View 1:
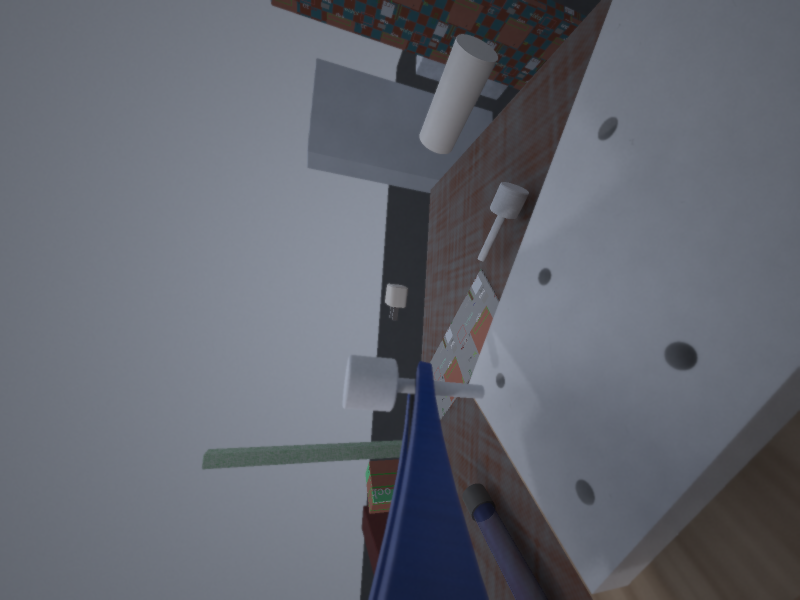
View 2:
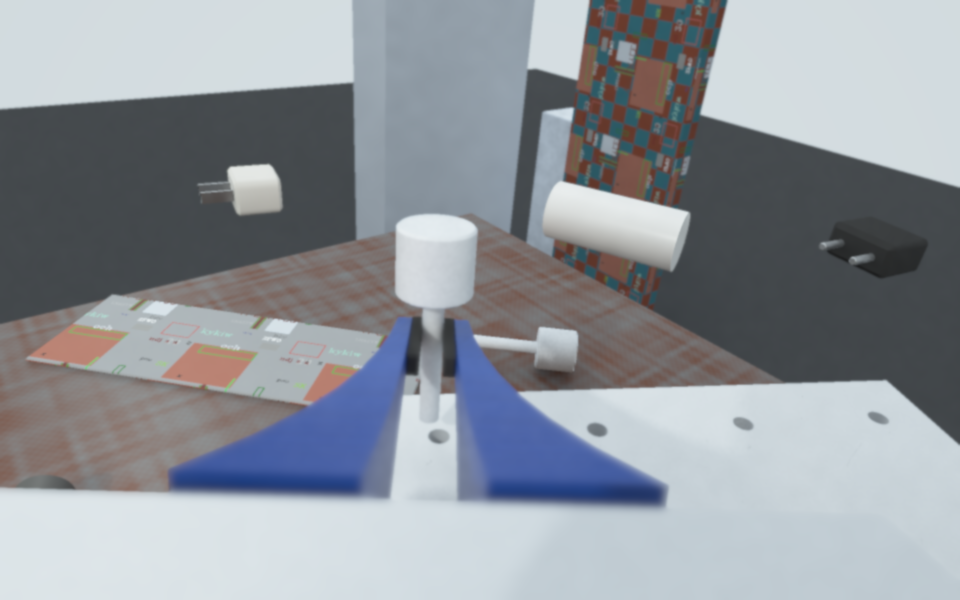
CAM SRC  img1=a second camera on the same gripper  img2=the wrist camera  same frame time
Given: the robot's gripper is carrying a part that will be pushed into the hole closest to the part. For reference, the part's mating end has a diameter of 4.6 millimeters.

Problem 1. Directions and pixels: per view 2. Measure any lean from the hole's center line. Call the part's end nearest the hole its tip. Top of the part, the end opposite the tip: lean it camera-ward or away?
Camera-ward
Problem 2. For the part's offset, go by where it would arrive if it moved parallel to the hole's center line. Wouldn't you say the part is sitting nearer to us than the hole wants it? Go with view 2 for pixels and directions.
Yes
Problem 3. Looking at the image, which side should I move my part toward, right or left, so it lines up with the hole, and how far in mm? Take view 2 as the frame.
Right, 2.6 mm
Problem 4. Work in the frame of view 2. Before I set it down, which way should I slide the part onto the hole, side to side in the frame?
Right
